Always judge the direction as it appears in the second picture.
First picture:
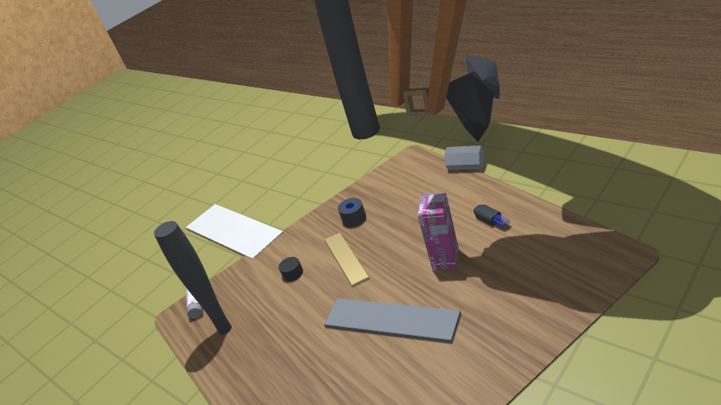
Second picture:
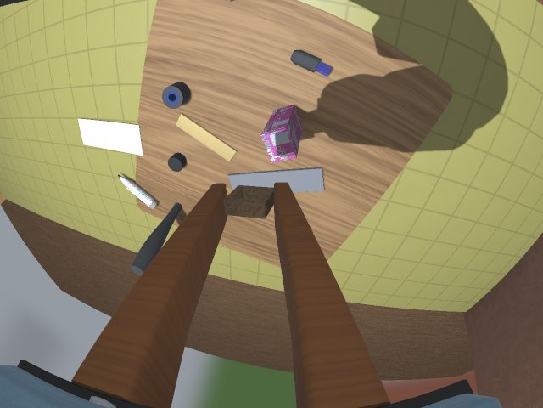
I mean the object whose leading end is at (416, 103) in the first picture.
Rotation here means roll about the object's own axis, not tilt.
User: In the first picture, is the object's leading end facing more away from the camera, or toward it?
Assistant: toward
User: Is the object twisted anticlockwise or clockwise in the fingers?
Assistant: clockwise
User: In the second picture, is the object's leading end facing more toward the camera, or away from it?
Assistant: away
